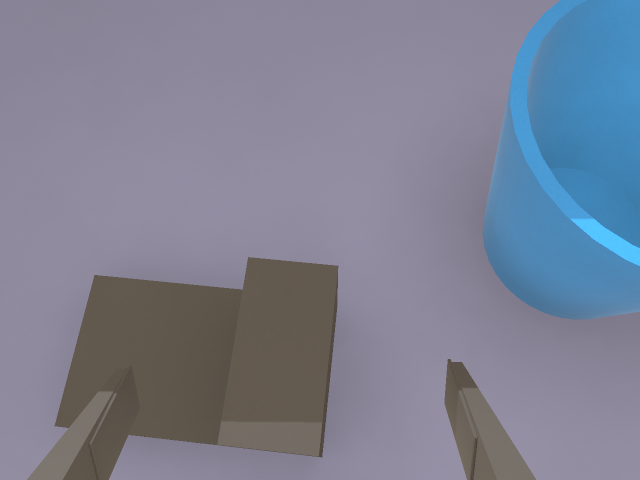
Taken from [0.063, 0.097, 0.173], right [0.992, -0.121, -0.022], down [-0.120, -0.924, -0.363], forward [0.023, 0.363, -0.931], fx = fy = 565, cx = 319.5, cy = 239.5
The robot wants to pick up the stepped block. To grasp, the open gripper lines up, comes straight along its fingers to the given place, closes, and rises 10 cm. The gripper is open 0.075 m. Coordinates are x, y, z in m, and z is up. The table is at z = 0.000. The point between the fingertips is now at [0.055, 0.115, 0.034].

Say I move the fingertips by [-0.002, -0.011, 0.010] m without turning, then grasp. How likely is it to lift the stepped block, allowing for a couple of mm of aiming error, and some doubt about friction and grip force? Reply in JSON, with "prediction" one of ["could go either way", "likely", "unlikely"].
{"prediction": "unlikely"}
